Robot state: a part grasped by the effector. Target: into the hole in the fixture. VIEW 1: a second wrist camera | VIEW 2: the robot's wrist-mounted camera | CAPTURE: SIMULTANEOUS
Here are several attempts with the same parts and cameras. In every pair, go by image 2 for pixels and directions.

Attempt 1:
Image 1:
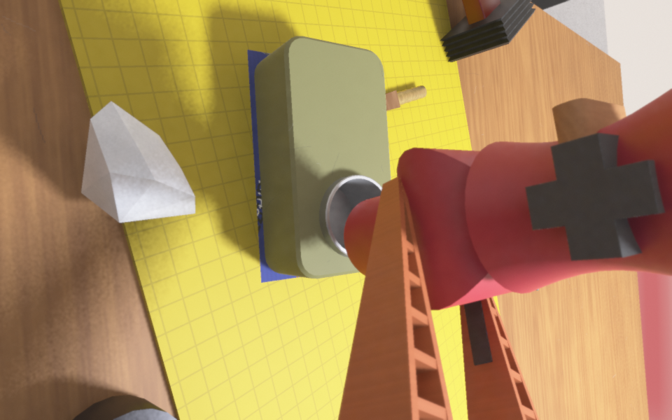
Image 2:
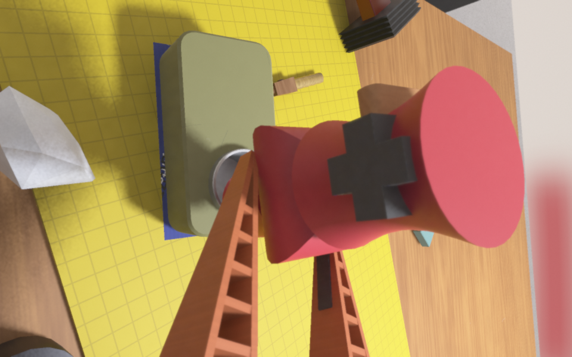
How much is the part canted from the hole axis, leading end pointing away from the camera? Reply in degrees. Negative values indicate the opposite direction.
0
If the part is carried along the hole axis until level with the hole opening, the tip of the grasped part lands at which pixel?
[237, 203]
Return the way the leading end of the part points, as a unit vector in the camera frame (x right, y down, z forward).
[-0.56, 0.16, 0.81]

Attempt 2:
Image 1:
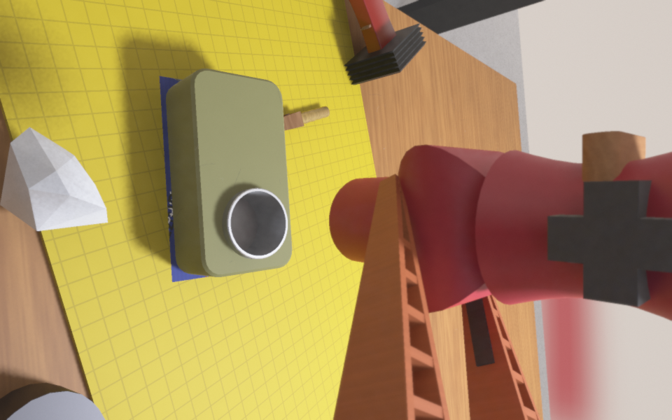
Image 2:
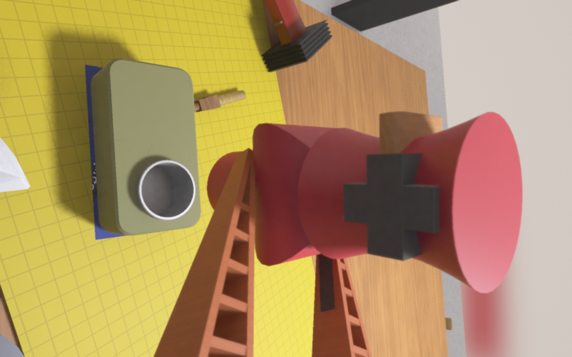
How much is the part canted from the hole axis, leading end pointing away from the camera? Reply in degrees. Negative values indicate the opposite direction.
1
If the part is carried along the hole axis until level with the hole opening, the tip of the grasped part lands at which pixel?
[165, 191]
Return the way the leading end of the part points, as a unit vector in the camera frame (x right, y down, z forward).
[-0.67, -0.02, 0.74]

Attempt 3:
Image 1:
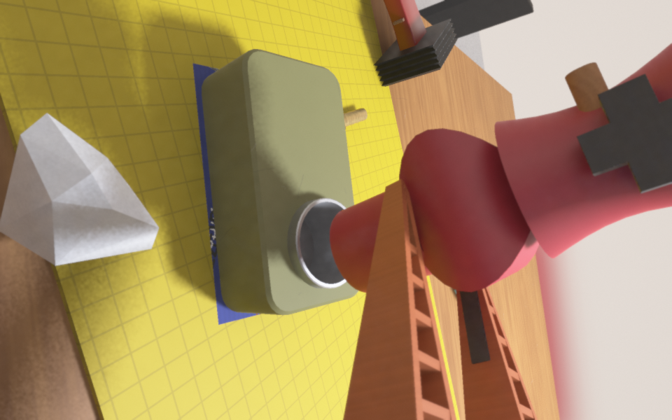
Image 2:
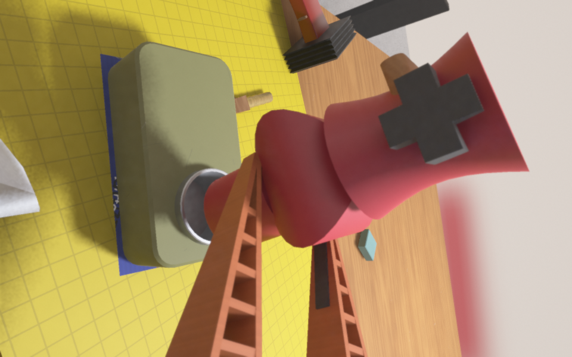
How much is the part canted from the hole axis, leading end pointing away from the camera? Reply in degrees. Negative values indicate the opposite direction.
-10
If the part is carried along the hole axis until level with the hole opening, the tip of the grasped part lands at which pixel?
[209, 215]
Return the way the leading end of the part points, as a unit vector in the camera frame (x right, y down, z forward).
[-0.78, 0.35, 0.52]

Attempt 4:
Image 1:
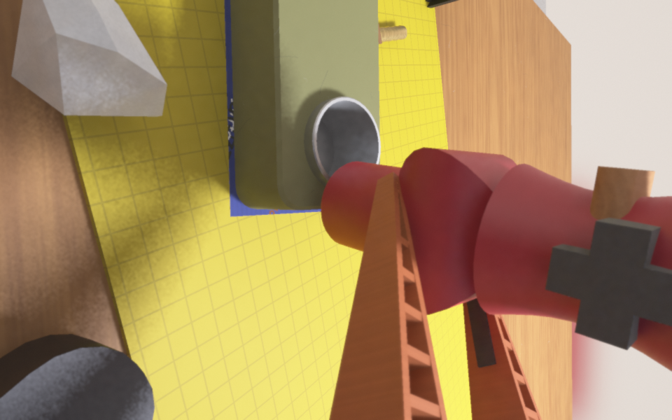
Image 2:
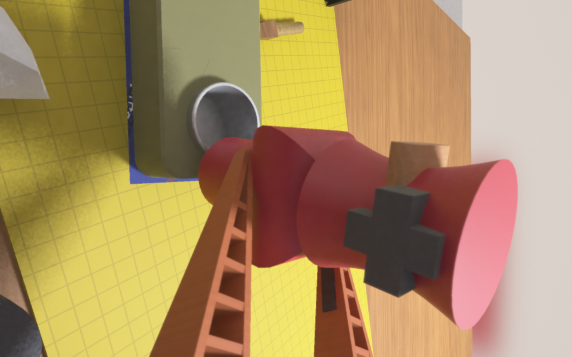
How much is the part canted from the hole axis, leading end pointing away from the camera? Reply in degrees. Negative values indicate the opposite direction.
-3
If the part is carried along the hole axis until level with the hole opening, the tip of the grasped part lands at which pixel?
[224, 172]
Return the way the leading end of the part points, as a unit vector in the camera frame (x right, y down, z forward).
[-0.70, -0.18, 0.69]
